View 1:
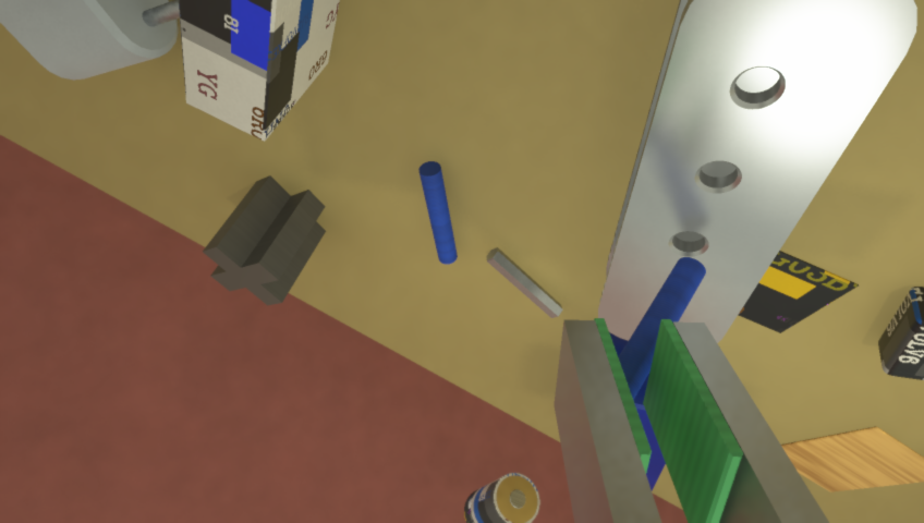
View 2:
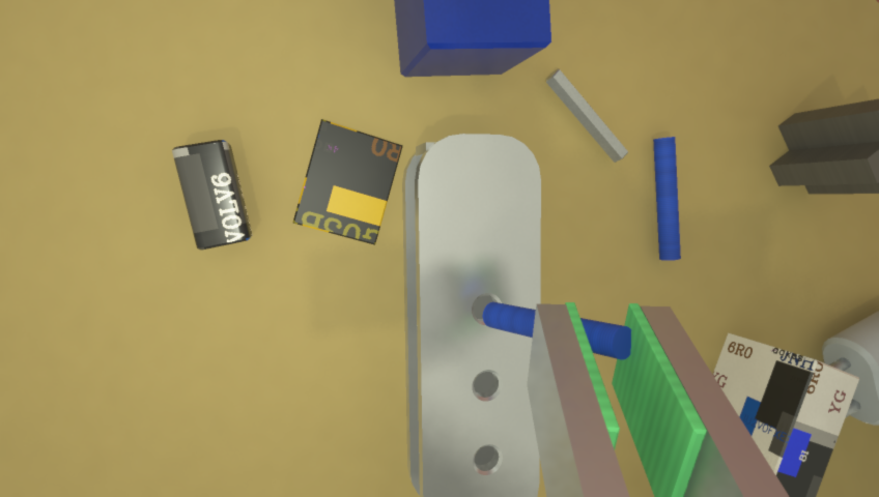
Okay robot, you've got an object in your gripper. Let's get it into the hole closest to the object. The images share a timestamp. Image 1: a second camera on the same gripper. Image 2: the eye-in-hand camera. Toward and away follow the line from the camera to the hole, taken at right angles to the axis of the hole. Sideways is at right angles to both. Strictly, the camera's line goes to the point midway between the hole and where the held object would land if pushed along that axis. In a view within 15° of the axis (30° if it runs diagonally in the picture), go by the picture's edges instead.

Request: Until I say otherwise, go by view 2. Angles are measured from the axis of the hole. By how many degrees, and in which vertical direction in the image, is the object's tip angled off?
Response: 11° down

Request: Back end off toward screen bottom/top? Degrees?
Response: Toward screen top, 11°

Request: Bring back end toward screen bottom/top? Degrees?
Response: Toward screen bottom, 11°

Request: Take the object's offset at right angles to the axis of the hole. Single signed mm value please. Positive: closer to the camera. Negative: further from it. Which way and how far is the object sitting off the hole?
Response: 1

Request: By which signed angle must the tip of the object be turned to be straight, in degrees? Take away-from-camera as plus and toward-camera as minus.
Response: +15°
